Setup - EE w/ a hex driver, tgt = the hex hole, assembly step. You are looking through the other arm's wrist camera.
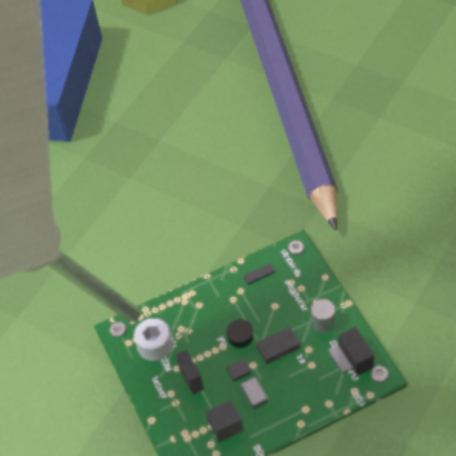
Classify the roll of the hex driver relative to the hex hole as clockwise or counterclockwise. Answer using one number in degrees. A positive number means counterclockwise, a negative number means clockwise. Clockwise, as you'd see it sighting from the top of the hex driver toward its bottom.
-1
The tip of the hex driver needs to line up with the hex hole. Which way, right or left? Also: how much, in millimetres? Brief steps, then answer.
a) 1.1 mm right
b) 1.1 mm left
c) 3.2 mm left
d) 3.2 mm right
Bottom at (133, 315), hex hole at (151, 332)
Gap along the axis ≈ 9.7 mm
Pushed straight in, it lands at (139, 333)
Its miss has a component of 11.9 px left
Scale that way ≈ 3.7 px/mm
Offset = 11.9 / 3.7 = 3.2 mm
Answer: d
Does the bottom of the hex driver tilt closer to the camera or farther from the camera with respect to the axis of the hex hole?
farther
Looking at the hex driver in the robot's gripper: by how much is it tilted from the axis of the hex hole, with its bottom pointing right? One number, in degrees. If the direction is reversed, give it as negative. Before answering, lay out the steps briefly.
Bottom at (133, 315)
30 mm back along its center line: (78, 275)
If it were straight, that would be at (114, 250)
The difference has a component of 41.8 px left
At about 4.16 px/mm, that's 41.8 / 4.16 = 10.0 mm
Its top leans asin(10.0 / 30) = 19° that way, so its bottom points right
Answer: 19
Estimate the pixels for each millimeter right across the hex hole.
3.7
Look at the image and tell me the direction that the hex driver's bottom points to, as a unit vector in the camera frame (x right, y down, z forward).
[0.34, 0.38, 0.86]
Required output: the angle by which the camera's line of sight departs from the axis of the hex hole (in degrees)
32 degrees
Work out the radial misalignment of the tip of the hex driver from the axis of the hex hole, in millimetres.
3.3 mm
